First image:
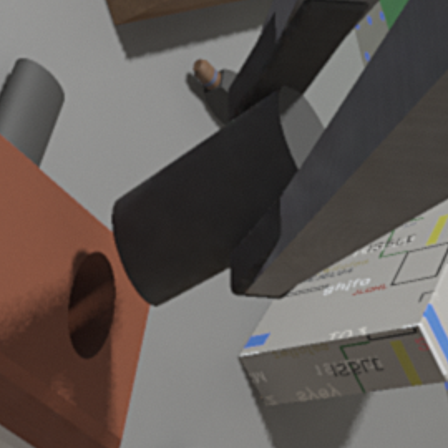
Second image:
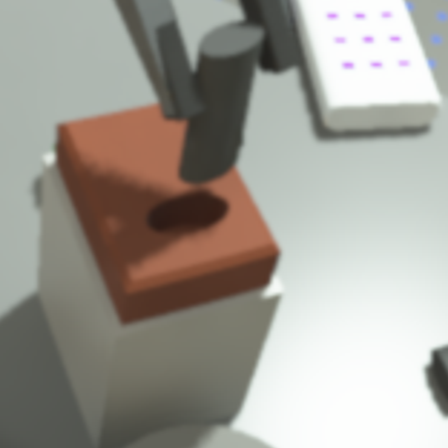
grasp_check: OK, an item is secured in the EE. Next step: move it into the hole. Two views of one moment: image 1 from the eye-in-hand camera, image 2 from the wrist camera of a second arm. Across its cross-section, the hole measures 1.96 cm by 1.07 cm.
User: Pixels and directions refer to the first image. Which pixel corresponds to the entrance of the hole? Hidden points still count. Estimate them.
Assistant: (92, 304)
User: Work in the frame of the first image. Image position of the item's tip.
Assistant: (139, 251)
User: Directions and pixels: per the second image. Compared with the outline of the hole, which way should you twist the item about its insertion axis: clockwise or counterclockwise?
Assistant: Twist it clockwise.
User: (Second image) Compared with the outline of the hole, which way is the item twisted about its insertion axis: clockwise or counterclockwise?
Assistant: It's twisted counterclockwise.
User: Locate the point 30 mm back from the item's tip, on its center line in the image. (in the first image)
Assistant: (296, 155)
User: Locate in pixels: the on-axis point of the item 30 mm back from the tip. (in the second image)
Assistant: (230, 47)
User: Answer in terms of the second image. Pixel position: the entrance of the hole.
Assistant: (188, 213)
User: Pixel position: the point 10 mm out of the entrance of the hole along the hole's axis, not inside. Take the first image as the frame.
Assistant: (143, 291)
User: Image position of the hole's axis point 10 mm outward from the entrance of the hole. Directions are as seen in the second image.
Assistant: (193, 185)
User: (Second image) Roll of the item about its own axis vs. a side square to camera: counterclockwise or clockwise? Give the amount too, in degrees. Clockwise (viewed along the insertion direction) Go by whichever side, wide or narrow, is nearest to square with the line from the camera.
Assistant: Clockwise, 30.7°
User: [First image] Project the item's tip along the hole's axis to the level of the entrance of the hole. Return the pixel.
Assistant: (83, 266)
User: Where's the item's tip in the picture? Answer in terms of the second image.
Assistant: (208, 164)
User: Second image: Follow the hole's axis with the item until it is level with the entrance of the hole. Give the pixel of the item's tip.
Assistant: (202, 195)
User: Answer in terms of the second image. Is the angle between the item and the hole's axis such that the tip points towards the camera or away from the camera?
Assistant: Towards
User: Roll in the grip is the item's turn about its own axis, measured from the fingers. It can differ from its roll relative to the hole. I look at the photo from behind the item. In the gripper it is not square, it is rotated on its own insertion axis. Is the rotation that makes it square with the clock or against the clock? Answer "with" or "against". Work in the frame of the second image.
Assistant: with
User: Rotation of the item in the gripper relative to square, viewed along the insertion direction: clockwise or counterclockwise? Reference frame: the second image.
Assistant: Counterclockwise
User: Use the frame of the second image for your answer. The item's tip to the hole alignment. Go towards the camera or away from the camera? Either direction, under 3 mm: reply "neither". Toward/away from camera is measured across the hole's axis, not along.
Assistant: Towards
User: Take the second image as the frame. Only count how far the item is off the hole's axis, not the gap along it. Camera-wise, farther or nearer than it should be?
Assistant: Farther
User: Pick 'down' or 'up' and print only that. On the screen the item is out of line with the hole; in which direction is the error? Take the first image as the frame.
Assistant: up
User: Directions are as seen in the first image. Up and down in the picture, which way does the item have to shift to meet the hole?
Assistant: Down
